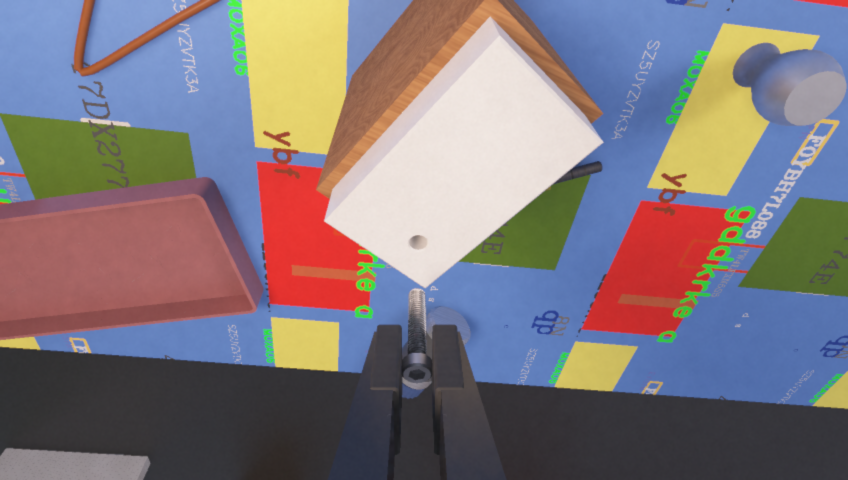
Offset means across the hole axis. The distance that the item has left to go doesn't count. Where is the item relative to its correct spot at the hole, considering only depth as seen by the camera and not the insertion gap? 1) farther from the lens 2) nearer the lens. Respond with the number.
1
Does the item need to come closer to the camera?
Yes.
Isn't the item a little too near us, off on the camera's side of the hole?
No
